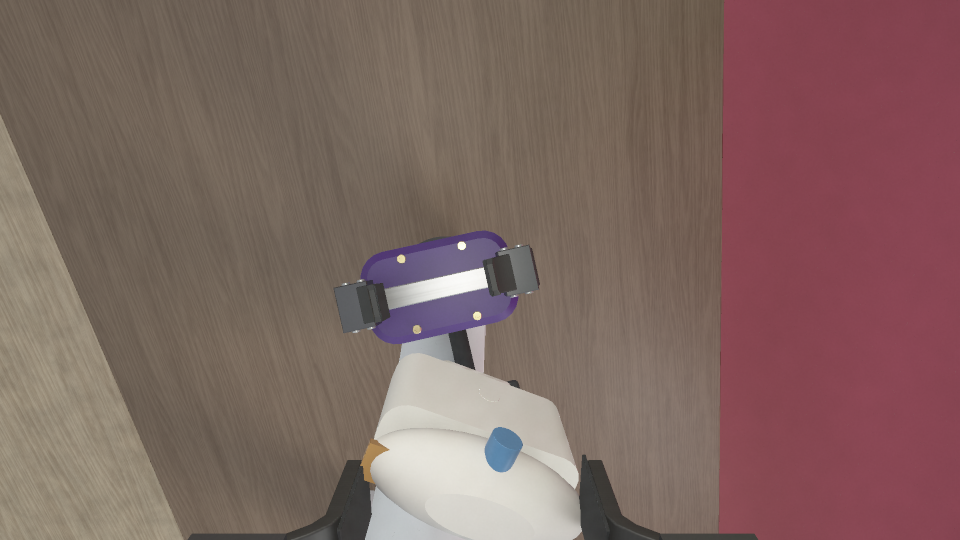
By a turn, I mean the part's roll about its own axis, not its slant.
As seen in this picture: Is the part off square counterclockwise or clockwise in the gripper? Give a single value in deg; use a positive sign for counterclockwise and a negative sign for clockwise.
-23

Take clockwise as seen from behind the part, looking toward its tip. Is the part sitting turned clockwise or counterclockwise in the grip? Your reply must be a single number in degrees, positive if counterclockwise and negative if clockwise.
-23

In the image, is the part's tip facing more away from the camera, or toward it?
away
